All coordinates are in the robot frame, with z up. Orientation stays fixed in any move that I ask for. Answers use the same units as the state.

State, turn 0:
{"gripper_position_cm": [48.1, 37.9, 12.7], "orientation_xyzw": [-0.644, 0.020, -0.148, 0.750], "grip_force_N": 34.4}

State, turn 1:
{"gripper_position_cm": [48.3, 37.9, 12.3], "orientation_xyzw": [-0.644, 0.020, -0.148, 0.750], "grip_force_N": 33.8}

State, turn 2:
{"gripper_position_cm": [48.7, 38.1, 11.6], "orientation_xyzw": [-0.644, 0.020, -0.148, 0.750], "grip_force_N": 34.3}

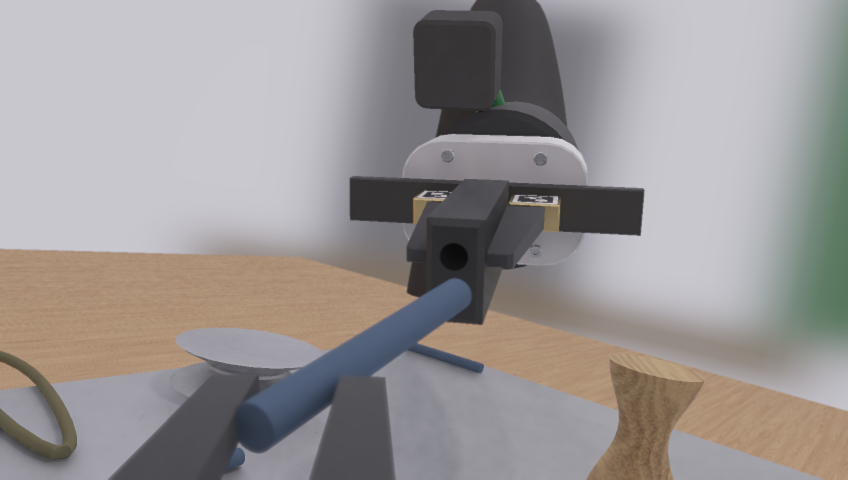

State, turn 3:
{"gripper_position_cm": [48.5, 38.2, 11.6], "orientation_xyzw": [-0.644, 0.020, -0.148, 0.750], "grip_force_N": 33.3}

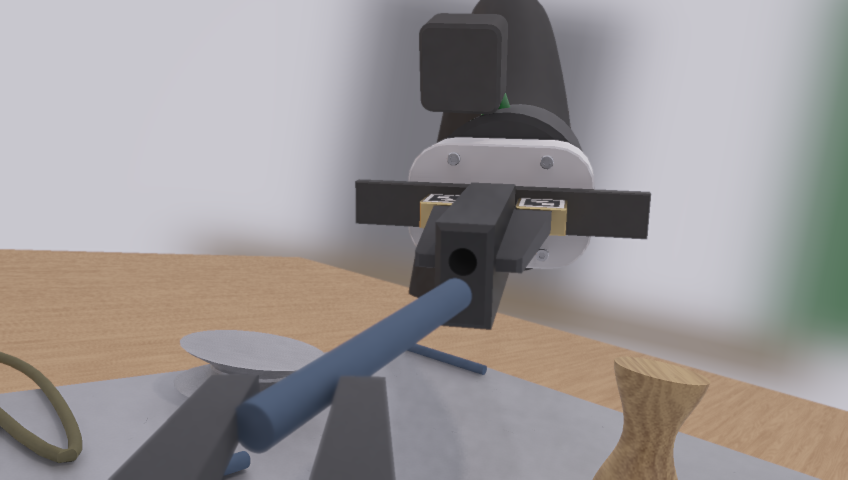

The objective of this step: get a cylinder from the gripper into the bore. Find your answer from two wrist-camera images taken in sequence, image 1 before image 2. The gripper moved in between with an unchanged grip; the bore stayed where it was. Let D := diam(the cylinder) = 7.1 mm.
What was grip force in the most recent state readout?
33.3 N
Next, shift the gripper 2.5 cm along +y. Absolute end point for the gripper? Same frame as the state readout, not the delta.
[48.5, 40.7, 11.6]
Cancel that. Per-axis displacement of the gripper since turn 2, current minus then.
[-0.2, 0.1, 0.0]
